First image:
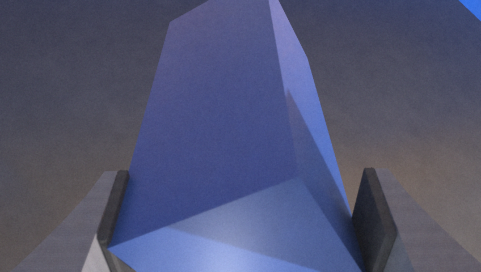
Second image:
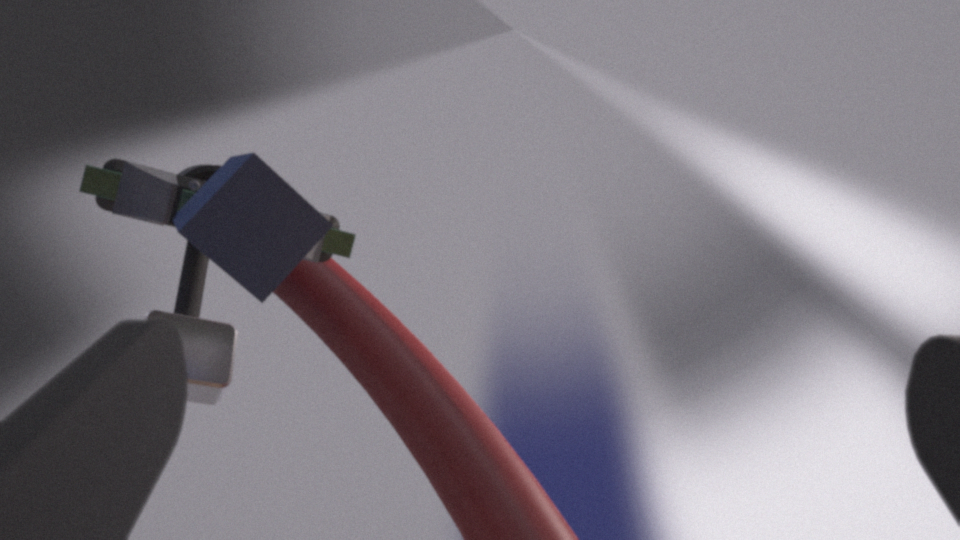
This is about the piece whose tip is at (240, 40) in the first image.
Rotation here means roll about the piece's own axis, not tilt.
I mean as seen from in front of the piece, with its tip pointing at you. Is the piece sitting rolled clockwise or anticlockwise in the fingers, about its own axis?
Clockwise
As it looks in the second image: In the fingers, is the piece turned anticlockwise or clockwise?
Clockwise
